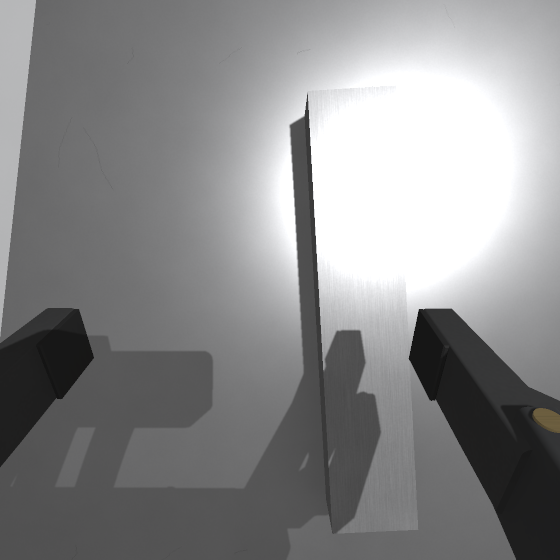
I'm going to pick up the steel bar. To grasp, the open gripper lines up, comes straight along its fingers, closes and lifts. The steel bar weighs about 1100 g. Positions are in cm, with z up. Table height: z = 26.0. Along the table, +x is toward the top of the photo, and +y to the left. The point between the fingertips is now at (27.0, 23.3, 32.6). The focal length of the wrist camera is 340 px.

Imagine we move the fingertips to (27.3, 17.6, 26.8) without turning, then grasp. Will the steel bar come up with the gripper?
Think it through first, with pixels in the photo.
Open fingertips: (285, 305) and (492, 305)
Their height above the table: 0.8 cm
Way in: clear.
The fingers overlap it by 1.9 cm from their tips.
Width at the pads: 3.5 cm
Once gripped, the pads press on it head-on.
Weight: about 1100 g
Center of mass: (357, 310)
The pads can hold that.
Answer: Yes

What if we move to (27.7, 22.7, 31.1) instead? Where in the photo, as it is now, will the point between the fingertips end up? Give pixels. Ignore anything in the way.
(273, 304)

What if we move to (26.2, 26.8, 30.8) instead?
(152, 346)

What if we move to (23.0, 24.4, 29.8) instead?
(229, 428)

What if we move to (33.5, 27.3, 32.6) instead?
(107, 104)

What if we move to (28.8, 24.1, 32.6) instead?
(222, 271)

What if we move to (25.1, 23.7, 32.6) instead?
(236, 400)

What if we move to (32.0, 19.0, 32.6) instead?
(404, 159)

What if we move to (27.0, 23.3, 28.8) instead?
(259, 316)
